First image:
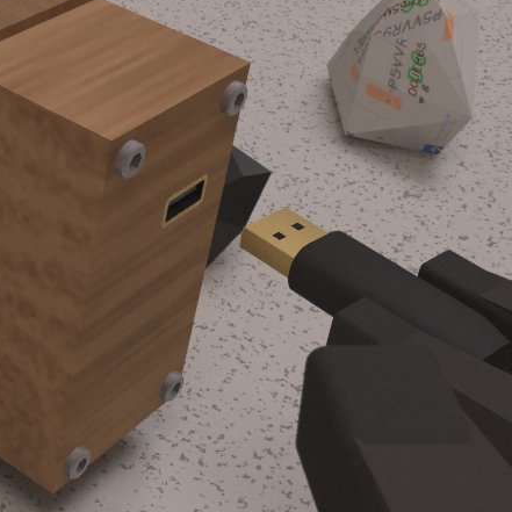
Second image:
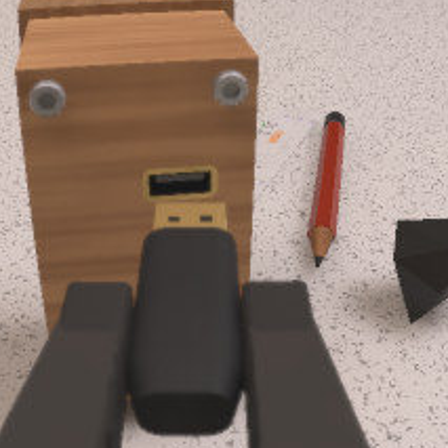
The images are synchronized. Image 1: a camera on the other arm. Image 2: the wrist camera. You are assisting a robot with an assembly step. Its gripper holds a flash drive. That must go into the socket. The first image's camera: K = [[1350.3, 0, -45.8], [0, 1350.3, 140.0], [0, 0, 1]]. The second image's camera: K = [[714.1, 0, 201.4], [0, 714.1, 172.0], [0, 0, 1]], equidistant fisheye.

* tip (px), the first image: [262, 226]
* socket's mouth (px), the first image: [184, 200]
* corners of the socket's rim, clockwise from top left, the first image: [168, 202], [204, 178], [200, 199], [164, 223]
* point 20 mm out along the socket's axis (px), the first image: [275, 246]
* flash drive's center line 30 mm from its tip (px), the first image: [398, 311]
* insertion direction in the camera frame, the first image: [-0.74, -0.40, 0.55]
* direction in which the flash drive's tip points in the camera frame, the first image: [-0.62, -0.44, 0.65]
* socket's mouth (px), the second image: [180, 183]
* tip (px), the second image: [190, 213]
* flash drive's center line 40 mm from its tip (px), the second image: [185, 371]
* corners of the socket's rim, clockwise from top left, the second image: [148, 174], [211, 170], [211, 192], [149, 196]
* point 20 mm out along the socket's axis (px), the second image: [195, 238]
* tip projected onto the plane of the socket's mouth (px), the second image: [178, 170]
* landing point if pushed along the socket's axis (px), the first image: [186, 188]
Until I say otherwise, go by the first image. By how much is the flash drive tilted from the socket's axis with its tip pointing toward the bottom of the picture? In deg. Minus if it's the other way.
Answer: -5
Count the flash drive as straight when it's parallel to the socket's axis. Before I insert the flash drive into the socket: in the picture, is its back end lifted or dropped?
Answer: Dropped
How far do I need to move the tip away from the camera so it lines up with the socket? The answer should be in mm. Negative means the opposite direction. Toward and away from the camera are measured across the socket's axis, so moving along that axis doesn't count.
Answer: 1.9
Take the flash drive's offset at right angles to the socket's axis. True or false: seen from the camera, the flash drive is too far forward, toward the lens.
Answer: True
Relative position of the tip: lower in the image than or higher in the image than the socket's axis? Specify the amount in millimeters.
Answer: higher, 2.3 mm
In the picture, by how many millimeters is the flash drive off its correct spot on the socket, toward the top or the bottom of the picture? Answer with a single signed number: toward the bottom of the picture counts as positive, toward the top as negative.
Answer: -2.3 mm
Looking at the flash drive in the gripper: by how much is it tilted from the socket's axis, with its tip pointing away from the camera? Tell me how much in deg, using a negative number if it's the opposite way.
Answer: 8
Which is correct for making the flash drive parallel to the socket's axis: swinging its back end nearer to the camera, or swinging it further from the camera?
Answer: further
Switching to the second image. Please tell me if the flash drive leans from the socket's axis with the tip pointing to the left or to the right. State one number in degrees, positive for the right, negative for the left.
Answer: 9
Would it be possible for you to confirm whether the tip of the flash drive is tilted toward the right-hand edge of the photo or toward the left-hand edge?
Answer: It is tilted toward the right-hand edge.
